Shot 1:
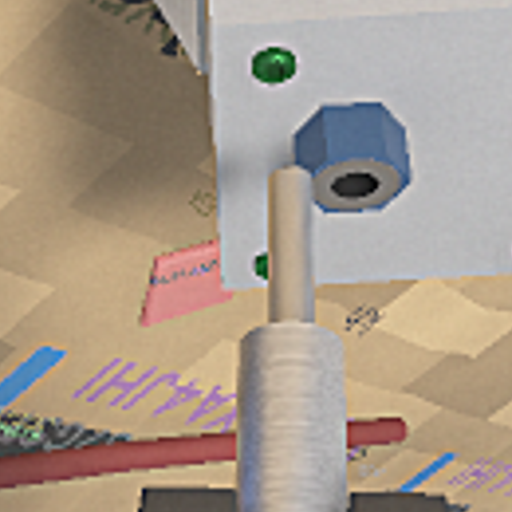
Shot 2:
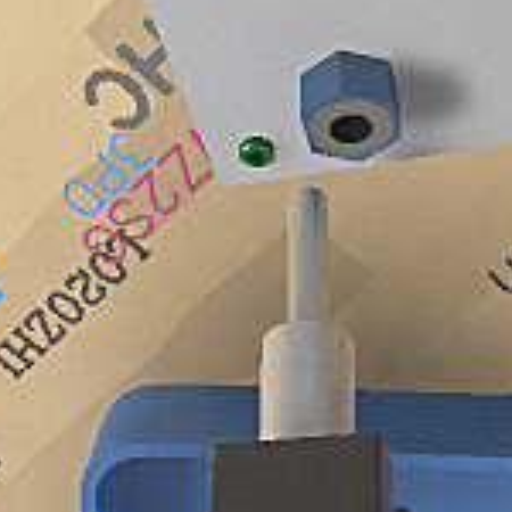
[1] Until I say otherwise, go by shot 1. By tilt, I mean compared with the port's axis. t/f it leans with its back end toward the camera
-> true
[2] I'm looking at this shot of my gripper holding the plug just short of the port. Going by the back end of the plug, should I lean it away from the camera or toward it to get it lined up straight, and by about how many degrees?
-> Away from the camera, 2°
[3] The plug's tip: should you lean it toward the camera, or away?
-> toward
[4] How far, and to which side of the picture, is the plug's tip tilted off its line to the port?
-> 4° to the right
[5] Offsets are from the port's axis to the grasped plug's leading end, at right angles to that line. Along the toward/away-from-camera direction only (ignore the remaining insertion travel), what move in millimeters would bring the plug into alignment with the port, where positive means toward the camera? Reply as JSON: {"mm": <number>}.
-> {"mm": -6.3}
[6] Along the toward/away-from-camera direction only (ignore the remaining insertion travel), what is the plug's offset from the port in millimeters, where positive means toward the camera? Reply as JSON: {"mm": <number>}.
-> {"mm": 6.3}
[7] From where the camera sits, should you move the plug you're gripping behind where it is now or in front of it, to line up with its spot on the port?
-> Behind
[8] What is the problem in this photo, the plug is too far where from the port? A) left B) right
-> A
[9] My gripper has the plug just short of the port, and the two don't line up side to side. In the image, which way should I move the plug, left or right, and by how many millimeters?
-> Right, 5.7 mm
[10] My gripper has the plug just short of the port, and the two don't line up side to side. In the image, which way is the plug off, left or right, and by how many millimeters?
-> Left, 5.7 mm
